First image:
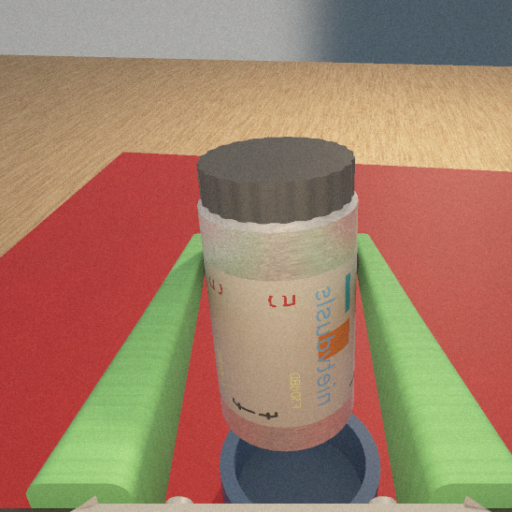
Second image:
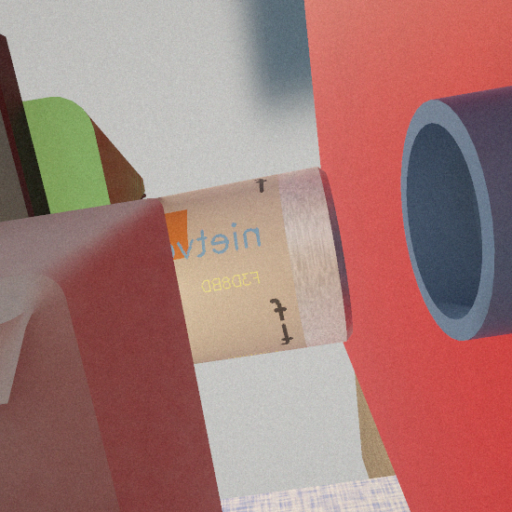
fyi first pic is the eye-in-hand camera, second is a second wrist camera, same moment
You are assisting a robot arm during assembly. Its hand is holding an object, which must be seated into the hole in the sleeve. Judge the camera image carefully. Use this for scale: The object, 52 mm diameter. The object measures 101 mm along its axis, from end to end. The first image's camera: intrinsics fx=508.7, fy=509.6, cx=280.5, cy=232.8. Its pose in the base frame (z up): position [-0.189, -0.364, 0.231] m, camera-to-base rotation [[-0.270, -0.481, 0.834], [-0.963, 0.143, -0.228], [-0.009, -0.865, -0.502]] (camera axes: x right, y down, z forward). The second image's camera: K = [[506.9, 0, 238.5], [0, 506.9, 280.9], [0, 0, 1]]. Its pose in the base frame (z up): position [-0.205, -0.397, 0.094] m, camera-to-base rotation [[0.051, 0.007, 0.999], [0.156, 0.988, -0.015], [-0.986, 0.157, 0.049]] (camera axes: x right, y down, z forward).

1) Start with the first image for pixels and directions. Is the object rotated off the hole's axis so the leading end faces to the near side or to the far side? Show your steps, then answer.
If it were straight, the object would be seen about 42° from end-on
It's seen about 46° from end-on
Its rear end leans 46 - 42 = 4° to the far side, so its leading end points to the near side
=> Near side

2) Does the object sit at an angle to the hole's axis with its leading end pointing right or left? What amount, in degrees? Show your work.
Leading end at [287, 401]
50 mm back along its center line: [282, 294]
If it were straight, that would be at [286, 301]
The difference has a component of 5.0 px left
At about 2.84 px/mm, that's 5.0 / 2.84 = 1.8 mm
Its rear end leans asin(1.8 / 50) = 2° that way, so its leading end points right
=> Right, 2°

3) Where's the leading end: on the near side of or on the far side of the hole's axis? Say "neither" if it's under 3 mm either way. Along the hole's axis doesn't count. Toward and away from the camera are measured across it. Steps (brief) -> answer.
The first image: leading end at [287, 401], hole at [299, 457]
The second image: leading end at [337, 253], hole at [437, 223]
Let g be the gap along the axis, d the offset away from the first image's camera, and s the offset to the right in the first image
s ≈ -5.1 mm
In the first image it looks 19.9 mm out along the axis: 0.59 g + 0.81 d + 0.02 s = 19.9
In the second image it looks 28.3 mm out along the axis: 0.94 g + 0.32 d - 0.08 s = 28.3
Solving: g = 28.3 mm, d = 4.1 mm
=> Far side

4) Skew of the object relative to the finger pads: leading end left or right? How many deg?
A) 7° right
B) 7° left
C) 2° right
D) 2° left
C
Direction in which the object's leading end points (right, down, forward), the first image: [0.04, 0.90, 0.43]
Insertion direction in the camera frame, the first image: [0.01, 0.86, 0.50]
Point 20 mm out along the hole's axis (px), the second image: [367, 234]
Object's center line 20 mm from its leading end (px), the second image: [271, 264]
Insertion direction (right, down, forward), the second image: [0.99, -0.16, -0.05]
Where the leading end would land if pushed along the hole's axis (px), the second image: [433, 237]
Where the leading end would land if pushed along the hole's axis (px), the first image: [287, 448]
